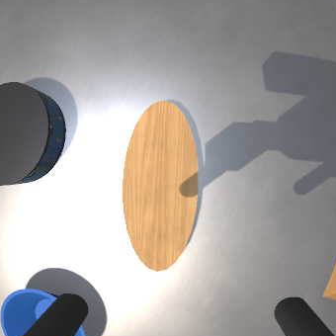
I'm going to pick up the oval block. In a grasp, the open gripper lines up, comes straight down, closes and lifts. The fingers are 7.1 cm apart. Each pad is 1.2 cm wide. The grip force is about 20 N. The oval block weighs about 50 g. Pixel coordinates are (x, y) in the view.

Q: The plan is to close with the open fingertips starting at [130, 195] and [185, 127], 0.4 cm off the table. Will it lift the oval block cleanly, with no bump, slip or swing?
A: No
